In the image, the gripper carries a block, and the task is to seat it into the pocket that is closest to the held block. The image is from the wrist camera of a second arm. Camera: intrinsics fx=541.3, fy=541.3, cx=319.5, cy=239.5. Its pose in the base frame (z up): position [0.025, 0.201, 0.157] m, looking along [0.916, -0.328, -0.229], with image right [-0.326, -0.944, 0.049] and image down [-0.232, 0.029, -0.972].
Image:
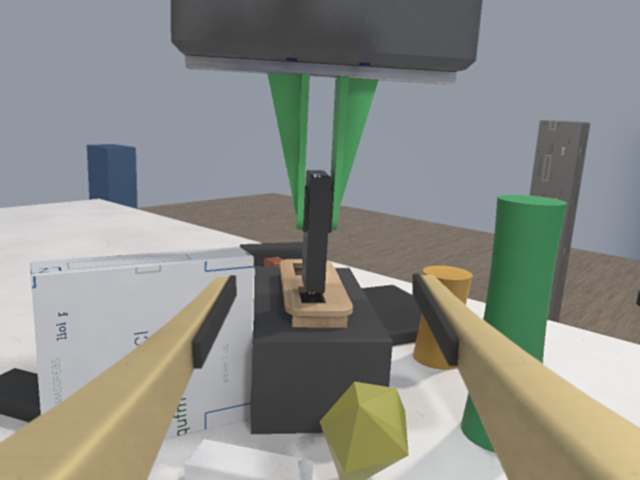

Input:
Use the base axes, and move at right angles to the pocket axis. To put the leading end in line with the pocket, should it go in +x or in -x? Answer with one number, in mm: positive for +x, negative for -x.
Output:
0.9
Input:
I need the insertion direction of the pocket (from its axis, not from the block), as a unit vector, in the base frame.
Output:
[0.00, 0.00, -1.00]
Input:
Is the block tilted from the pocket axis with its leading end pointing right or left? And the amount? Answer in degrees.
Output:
0°
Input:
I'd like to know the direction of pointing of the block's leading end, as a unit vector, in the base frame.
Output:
[0.00, 0.00, -1.00]
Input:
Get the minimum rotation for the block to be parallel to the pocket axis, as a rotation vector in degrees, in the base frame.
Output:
[0, 0, 0]
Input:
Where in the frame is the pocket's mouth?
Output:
[311, 294]
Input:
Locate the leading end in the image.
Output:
[312, 286]
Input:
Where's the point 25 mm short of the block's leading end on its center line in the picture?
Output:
[314, 241]
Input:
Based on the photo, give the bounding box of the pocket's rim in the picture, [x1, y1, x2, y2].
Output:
[297, 286, 326, 303]
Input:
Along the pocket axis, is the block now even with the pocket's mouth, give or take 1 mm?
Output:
No
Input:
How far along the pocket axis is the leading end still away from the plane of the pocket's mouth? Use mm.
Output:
5.1 mm
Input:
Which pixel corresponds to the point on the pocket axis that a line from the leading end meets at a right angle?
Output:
[311, 285]
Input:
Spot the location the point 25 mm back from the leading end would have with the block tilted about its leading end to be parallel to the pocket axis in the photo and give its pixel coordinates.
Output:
[314, 241]
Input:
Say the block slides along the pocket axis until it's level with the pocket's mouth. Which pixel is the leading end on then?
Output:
[312, 295]
